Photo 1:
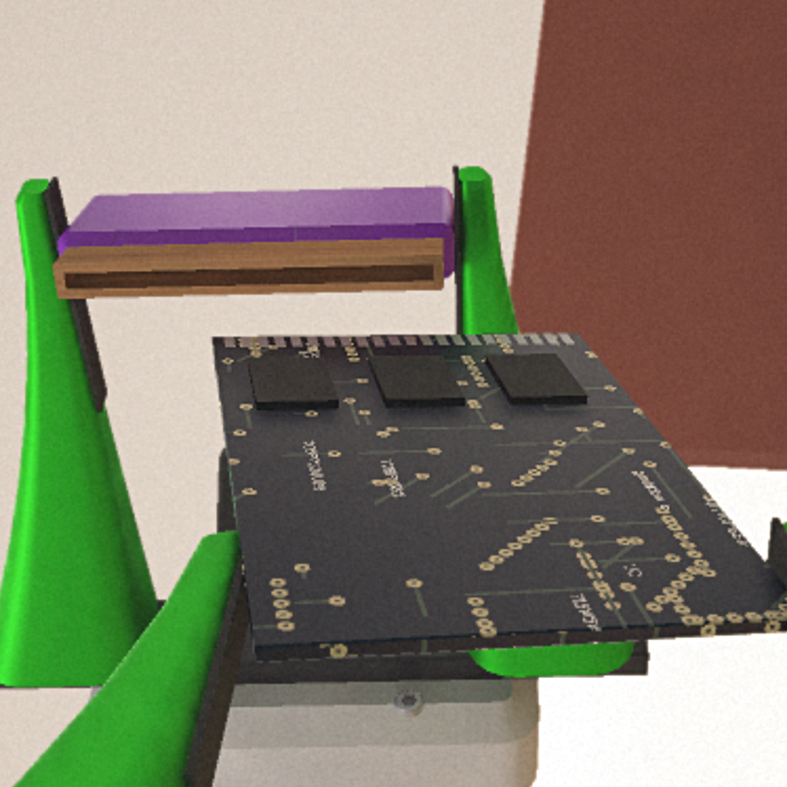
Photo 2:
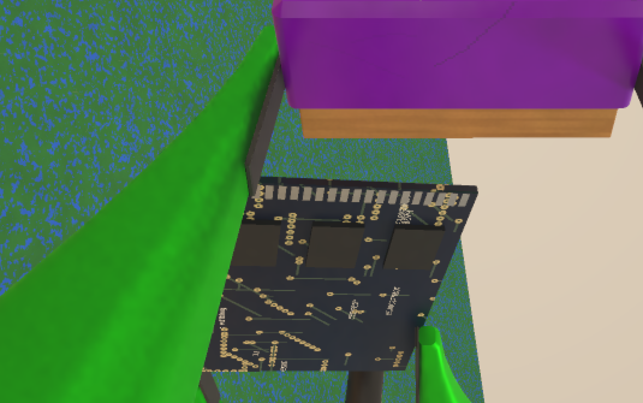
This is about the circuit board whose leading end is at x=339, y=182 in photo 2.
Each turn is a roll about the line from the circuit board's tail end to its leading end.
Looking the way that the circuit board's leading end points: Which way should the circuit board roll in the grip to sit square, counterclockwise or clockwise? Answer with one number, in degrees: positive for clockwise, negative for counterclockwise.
-5

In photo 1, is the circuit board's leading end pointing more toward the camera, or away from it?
Away
